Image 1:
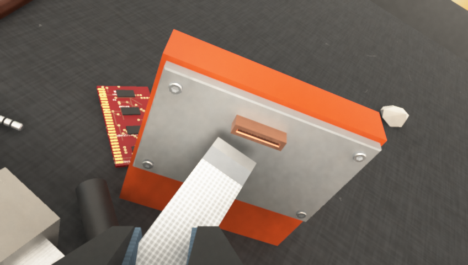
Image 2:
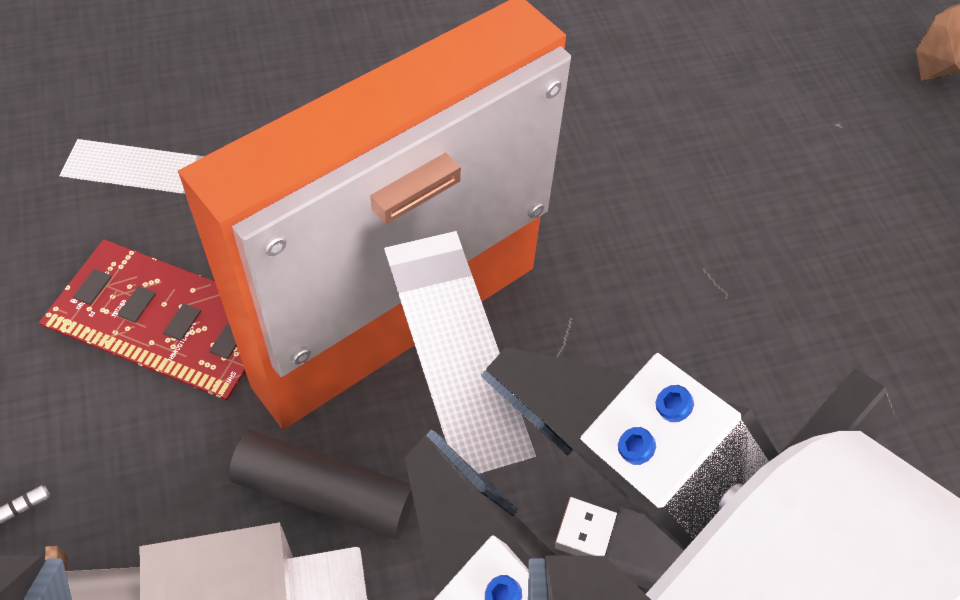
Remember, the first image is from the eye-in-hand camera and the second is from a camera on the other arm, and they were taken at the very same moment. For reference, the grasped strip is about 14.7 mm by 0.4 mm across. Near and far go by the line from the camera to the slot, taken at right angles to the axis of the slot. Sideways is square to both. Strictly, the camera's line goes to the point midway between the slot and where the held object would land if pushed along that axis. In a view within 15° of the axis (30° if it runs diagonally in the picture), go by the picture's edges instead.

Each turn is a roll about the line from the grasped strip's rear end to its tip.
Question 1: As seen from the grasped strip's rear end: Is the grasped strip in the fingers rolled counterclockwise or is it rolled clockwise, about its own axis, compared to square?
Clockwise
